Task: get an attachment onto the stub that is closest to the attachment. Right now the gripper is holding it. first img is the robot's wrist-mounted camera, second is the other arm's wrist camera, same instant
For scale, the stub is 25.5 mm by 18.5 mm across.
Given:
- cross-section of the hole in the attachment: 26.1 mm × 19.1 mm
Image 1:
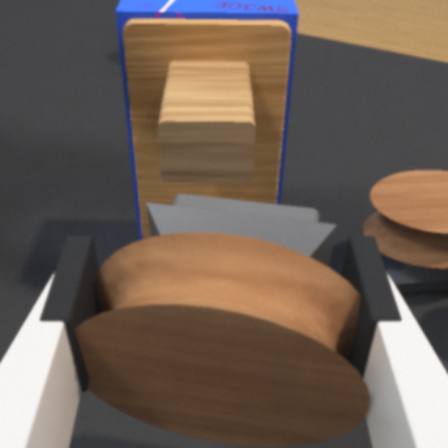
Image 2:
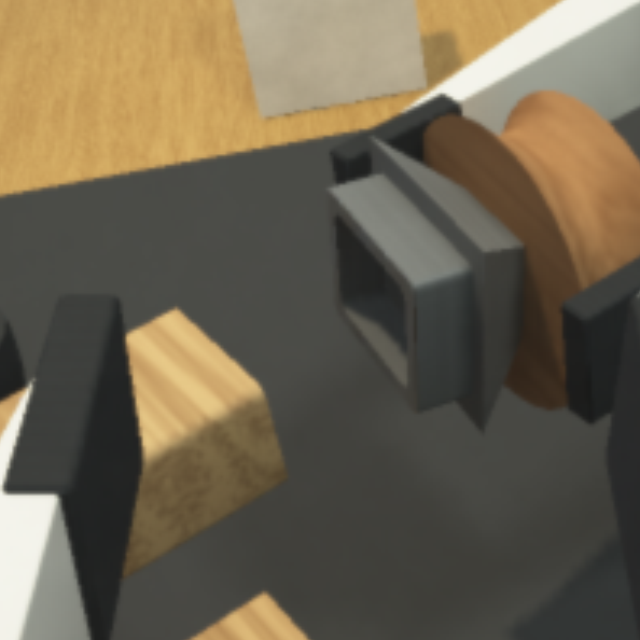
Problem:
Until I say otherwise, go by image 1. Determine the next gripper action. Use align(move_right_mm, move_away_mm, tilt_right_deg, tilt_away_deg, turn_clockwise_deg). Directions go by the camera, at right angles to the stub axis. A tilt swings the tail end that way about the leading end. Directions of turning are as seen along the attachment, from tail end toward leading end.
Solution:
align(-9.4, -6.2, 11, -6, 1)
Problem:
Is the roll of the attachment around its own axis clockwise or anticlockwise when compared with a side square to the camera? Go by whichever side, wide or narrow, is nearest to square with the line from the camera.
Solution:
Anticlockwise
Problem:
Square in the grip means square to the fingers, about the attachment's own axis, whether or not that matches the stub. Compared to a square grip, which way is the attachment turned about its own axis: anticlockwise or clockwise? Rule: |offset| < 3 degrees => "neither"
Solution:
neither
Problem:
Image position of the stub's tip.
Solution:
(206, 153)
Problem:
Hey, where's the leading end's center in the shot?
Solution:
(245, 241)
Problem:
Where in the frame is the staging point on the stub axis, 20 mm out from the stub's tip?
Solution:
(205, 194)
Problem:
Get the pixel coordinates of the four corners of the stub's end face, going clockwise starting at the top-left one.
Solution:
(157, 120), (256, 122), (252, 183), (161, 182)
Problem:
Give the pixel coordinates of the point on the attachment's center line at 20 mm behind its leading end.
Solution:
(230, 306)
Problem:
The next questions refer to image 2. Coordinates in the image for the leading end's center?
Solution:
(370, 299)
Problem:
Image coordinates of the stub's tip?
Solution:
(230, 393)
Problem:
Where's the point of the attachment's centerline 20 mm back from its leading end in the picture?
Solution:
(482, 265)
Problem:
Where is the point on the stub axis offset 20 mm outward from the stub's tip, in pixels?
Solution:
(344, 328)
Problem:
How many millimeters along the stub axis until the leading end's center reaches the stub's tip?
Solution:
30.6 mm
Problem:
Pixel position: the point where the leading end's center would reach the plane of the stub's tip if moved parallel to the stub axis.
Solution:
(206, 392)
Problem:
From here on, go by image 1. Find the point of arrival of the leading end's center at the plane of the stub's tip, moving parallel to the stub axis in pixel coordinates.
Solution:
(241, 173)
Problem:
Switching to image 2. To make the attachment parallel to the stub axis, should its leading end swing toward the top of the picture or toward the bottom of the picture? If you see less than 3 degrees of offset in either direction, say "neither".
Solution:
Down
